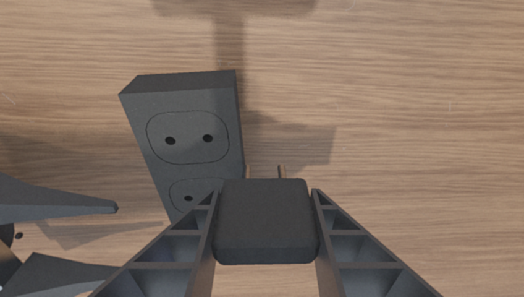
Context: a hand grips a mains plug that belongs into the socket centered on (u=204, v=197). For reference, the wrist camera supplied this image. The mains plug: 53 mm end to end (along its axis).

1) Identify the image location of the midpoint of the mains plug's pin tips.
(264, 166)
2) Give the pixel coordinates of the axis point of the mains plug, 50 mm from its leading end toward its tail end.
(265, 250)
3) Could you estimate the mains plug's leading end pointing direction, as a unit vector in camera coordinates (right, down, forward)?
[-0.02, -0.57, 0.82]
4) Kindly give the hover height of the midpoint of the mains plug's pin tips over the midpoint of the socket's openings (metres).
0.0030 m
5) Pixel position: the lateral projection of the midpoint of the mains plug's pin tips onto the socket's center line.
(203, 201)
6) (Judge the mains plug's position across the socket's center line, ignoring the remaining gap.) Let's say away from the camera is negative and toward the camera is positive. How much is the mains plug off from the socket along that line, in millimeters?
+29.1 mm
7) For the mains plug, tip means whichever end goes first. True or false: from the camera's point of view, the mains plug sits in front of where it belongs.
True
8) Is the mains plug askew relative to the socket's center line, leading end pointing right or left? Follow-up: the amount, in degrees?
Right, 3°
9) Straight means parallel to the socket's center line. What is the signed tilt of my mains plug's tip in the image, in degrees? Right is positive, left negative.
3°
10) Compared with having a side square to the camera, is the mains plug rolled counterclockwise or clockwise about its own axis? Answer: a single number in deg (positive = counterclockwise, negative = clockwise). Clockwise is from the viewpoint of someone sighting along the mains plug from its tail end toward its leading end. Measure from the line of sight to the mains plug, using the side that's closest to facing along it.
-1
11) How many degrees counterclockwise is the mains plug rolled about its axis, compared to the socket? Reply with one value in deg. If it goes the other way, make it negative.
-2
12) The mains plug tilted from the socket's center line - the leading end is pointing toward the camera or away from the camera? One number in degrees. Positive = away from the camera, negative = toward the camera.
1
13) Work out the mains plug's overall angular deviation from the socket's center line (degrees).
3°
